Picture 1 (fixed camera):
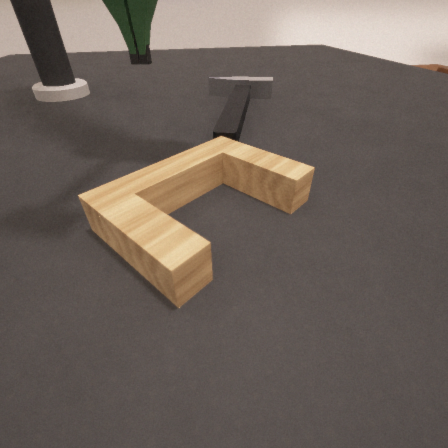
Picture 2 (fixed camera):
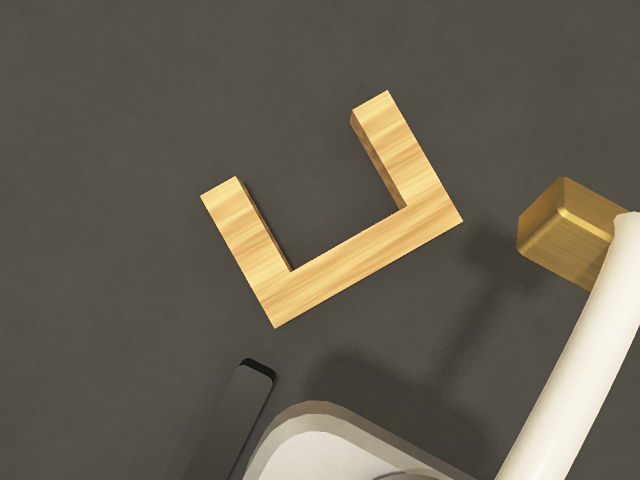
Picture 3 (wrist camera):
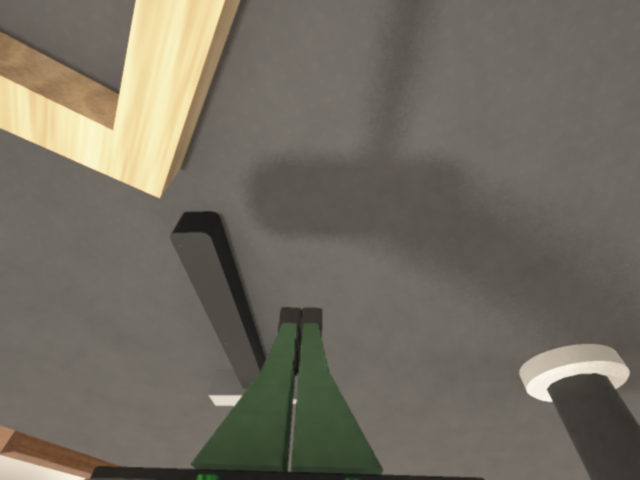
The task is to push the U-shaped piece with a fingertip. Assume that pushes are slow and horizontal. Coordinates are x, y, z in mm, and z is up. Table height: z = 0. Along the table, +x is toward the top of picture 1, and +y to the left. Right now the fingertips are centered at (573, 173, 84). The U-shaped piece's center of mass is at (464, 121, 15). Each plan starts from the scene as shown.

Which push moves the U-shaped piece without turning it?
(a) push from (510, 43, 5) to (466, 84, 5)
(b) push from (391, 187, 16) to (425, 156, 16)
(b)
